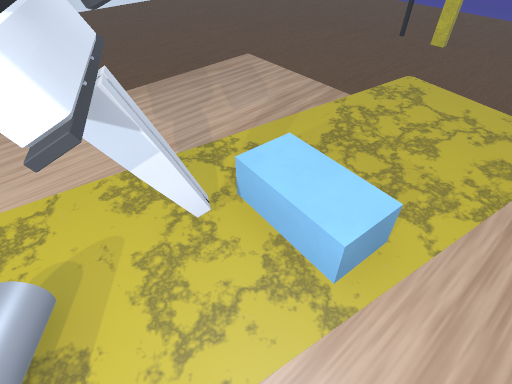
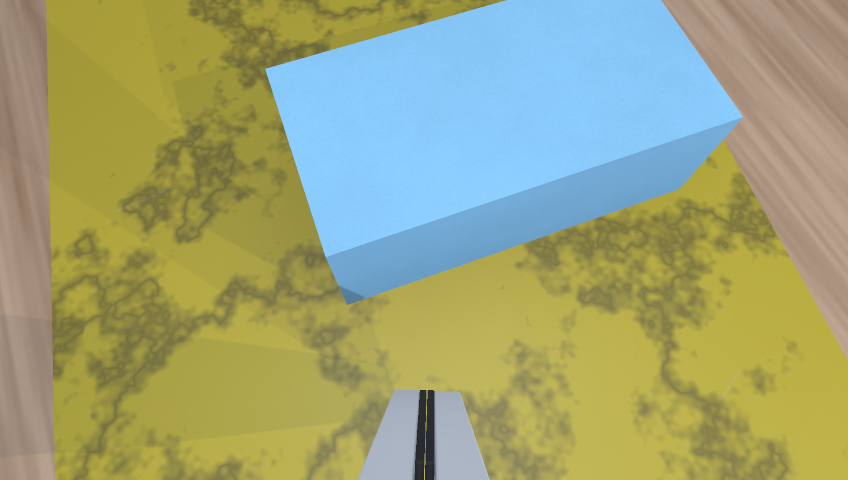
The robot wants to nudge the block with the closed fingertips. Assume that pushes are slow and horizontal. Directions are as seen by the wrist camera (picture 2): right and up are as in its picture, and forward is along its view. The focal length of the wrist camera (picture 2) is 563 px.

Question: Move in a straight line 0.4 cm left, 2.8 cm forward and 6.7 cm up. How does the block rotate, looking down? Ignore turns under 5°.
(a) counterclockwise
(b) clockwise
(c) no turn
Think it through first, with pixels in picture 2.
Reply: The push goes from [426, 412] to [413, 164].
In picture 2, it goes mostly up.
The center of mass is at [491, 134]. Projected to the push's height, it's at [489, 143].
The push's line passes left of the center of mass.
Pushing up, left of the center of mass, turns it clockwise.
Answer: b

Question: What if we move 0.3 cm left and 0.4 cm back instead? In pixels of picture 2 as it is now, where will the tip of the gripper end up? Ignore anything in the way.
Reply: [414, 417]

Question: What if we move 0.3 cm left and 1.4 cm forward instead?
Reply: [414, 397]

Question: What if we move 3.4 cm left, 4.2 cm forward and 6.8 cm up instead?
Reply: [323, 168]
